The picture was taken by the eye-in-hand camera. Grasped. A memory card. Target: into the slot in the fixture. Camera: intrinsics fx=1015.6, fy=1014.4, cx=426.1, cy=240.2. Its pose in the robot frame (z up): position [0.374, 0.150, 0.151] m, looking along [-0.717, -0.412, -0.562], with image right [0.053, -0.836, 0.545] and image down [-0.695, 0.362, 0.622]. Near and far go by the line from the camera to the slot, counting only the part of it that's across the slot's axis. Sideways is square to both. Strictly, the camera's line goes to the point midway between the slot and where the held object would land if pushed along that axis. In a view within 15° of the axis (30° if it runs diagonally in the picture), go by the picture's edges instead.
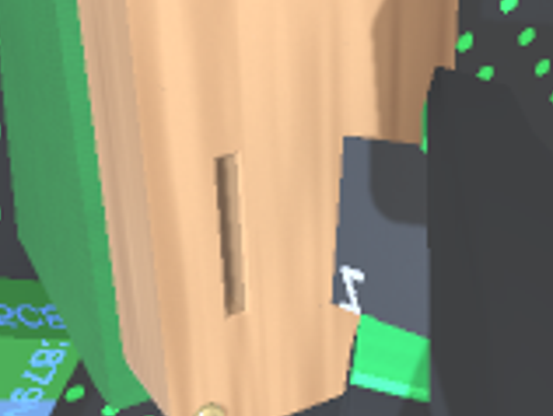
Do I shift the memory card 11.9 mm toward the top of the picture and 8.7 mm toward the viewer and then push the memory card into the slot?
Not yet. That move goes the wrong way. Swing the memory card's rear end 13° toward the bottom of the picture and 9° away from the viewer, pivoting on its leading end. Turn it 15° anticlockwise, as seen from its rear end. Move the memory card 11.9 mm toward the bottom of the picture and 8.7 mm toward the viewer. Then push it straight in.
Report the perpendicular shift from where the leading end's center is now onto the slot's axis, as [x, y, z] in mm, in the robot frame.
[1.2, 14.7, 0.3]
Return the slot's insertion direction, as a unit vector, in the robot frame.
[-0.25, 0.04, -0.97]
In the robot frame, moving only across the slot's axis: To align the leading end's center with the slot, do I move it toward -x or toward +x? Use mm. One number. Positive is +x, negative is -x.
+1.2
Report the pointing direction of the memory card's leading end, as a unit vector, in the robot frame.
[-0.48, 0.15, -0.87]
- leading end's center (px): [342, 220]
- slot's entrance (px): [233, 239]
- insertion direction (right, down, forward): [-0.57, -0.41, 0.71]
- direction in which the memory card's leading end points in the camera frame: [-0.62, -0.15, 0.77]
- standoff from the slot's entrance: 4.7 mm
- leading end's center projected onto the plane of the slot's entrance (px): [326, 207]
